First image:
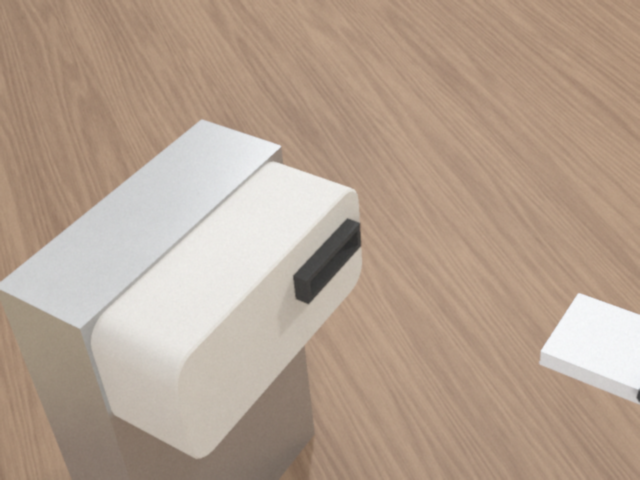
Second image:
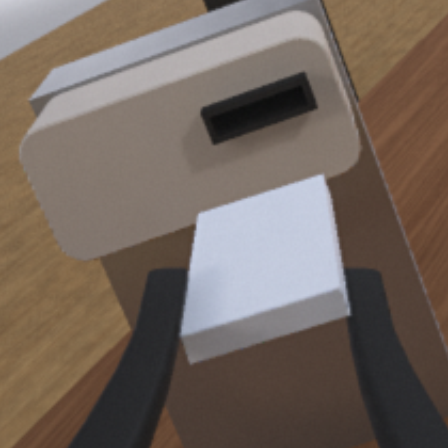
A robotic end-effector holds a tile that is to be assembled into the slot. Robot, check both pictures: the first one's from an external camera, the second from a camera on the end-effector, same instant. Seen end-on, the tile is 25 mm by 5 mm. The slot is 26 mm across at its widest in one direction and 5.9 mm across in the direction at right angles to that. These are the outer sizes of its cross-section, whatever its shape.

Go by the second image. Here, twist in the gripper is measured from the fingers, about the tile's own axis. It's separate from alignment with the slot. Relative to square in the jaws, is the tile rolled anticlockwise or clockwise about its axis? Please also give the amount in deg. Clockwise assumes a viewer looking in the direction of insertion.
19° anticlockwise
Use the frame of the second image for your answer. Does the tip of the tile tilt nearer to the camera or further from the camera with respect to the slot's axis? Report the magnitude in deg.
0°
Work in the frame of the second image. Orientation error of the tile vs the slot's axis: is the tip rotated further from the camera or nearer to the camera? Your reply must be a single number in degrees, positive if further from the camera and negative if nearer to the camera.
0
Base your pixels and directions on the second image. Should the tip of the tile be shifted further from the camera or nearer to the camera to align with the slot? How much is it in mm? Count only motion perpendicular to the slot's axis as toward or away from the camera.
5.5 mm further
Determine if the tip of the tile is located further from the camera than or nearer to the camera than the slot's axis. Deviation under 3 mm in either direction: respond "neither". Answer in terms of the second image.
Nearer
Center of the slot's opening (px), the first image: [335, 262]
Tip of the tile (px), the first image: [559, 327]
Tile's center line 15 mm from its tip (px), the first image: [613, 348]
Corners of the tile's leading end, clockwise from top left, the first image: [578, 293], [576, 306], [539, 364], [540, 350]
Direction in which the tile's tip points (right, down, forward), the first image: [-0.83, -0.32, 0.45]
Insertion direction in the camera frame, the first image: [-0.83, -0.32, 0.45]
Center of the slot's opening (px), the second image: [258, 111]
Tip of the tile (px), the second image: [264, 204]
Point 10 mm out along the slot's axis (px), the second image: [258, 124]
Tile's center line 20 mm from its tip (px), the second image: [264, 255]
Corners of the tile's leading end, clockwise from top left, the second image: [198, 213], [322, 173], [330, 196], [207, 235]
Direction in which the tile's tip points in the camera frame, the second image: [0.00, -0.22, 0.98]
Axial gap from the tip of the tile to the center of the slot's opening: 69.3 mm
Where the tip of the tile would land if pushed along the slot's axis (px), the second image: [264, 91]
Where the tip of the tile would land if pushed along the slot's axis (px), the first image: [340, 244]
